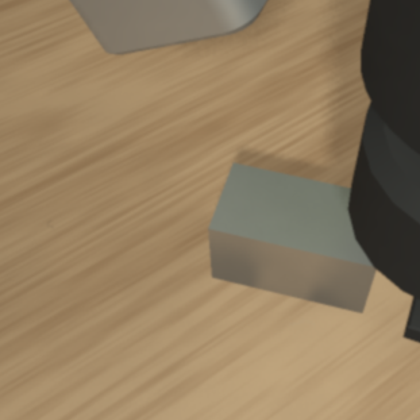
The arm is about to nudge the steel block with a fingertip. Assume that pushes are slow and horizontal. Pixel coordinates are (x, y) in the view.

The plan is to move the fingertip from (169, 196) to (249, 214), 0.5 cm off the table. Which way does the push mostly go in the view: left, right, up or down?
right

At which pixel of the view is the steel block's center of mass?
(298, 238)

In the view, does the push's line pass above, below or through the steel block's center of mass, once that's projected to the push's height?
Above it

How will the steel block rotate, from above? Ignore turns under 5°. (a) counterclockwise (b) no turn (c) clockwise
c
